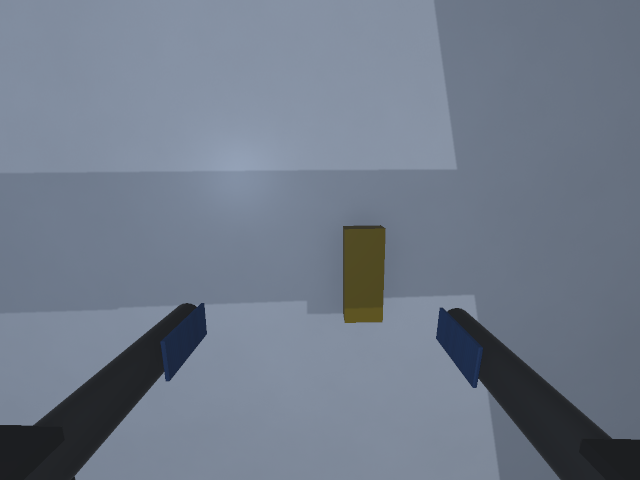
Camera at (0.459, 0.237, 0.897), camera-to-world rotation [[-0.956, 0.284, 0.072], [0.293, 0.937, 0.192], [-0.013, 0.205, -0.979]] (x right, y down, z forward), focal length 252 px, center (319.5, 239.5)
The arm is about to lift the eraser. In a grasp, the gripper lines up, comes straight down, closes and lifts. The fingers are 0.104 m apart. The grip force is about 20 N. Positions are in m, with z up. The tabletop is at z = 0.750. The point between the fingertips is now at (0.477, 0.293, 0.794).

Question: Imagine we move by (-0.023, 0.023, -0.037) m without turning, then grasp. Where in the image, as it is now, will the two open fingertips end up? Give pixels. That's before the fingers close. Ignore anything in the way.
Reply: (284, 311) and (456, 314)

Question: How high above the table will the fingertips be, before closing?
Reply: 0.007 m

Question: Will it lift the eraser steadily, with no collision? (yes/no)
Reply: yes

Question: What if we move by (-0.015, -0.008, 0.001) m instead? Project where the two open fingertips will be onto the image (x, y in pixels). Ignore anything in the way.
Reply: (230, 294) and (468, 298)

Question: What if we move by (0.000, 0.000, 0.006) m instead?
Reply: (200, 325) and (443, 329)

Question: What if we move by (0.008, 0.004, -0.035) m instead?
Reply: (222, 298) and (398, 301)

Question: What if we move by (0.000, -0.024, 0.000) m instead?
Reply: (185, 270) and (426, 274)
